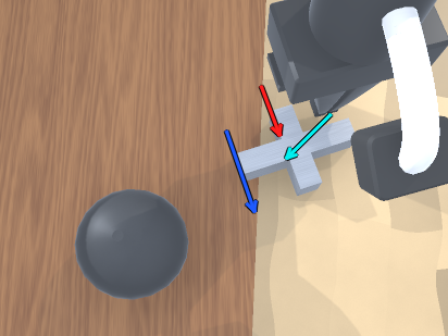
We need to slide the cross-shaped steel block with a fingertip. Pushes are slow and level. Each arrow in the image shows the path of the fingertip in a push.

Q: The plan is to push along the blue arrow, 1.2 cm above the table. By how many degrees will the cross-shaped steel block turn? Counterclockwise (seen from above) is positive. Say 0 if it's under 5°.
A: 47
